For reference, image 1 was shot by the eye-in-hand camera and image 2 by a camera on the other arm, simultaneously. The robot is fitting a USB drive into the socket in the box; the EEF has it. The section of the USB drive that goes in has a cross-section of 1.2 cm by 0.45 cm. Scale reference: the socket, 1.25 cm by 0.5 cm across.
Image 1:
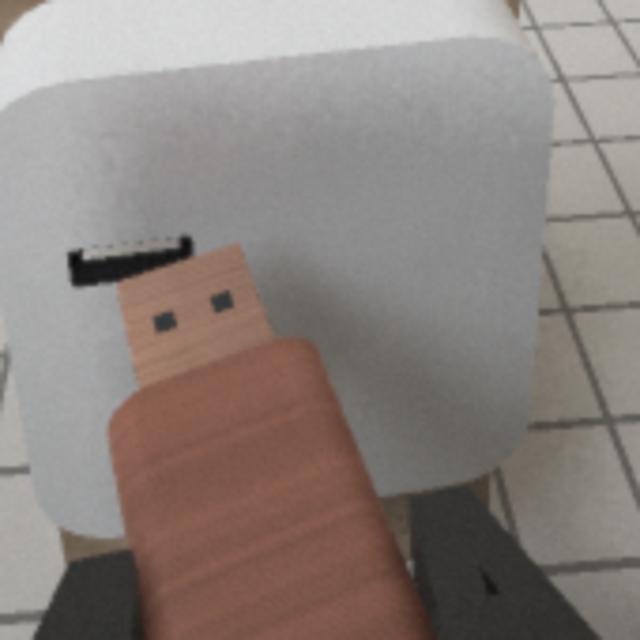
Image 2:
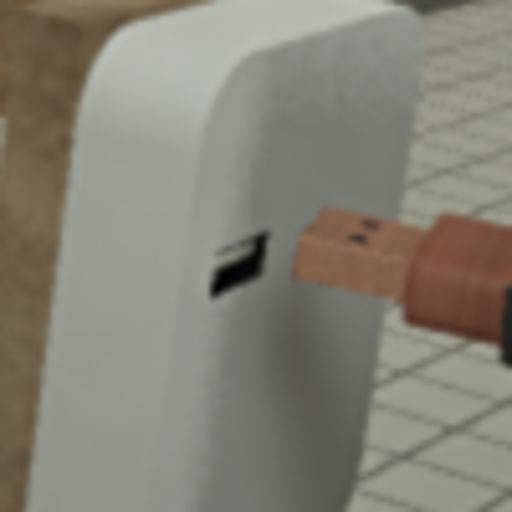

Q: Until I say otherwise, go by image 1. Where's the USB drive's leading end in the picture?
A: (180, 277)
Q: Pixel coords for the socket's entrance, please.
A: (131, 261)
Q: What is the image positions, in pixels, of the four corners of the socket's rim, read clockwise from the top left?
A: (65, 251), (192, 234), (195, 272), (71, 288)
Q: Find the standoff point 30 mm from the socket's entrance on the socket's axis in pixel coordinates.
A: (130, 608)
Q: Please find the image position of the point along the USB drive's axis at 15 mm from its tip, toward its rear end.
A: (225, 428)
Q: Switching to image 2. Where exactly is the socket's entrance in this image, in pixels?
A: (239, 264)
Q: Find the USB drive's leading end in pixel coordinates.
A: (308, 240)
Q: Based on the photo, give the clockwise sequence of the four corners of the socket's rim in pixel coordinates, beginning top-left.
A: (215, 252), (269, 229), (262, 276), (208, 300)
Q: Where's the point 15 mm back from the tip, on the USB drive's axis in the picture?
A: (450, 272)
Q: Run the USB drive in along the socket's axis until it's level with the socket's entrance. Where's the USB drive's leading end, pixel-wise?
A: (263, 228)
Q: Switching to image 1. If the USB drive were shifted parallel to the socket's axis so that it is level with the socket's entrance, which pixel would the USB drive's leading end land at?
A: (178, 233)
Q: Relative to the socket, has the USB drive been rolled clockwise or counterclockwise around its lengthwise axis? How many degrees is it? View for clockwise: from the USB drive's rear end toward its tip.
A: 2.3 deg counterclockwise
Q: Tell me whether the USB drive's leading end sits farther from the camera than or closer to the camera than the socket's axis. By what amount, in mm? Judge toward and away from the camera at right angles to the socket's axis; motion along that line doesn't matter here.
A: 3.2 mm closer
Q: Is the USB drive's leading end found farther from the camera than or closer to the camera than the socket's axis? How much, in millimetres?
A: 3.2 mm closer
